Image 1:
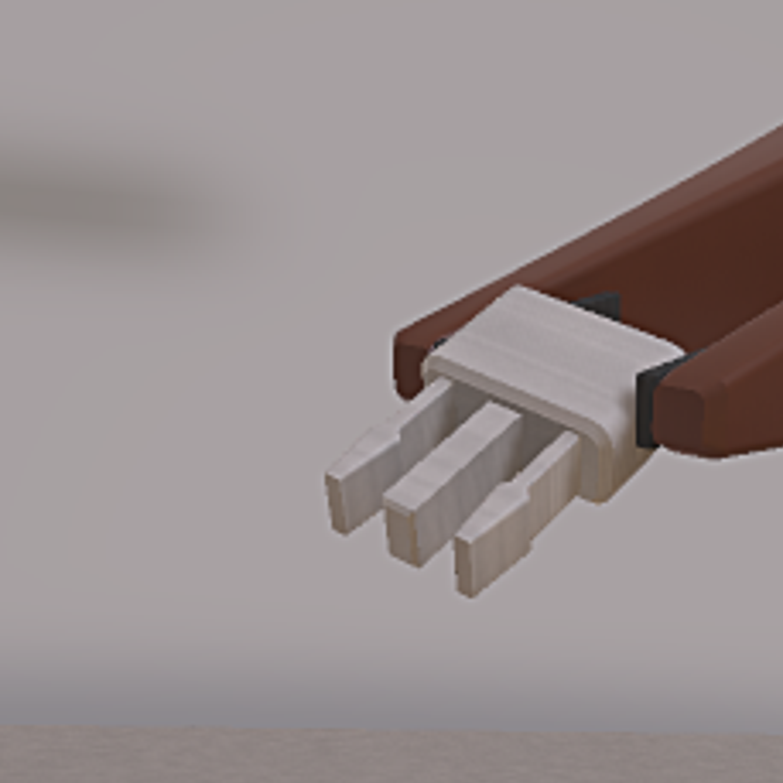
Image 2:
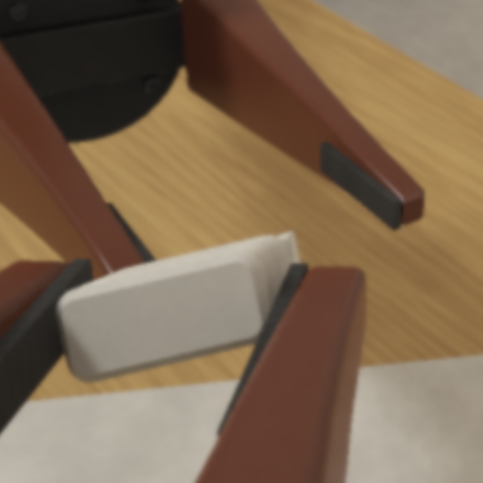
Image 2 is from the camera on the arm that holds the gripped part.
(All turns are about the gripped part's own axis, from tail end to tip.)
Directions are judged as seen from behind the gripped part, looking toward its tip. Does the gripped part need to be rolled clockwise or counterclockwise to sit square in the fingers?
Clockwise
